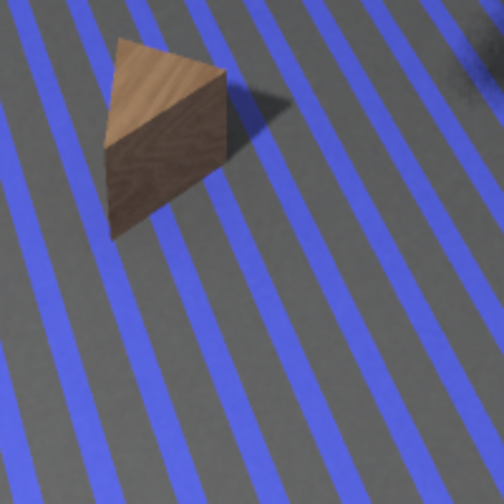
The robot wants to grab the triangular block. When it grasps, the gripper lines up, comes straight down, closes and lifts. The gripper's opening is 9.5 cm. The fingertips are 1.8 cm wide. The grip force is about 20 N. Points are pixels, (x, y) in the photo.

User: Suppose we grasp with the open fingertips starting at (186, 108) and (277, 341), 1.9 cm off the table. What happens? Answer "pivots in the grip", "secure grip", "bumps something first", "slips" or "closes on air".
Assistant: bumps something first
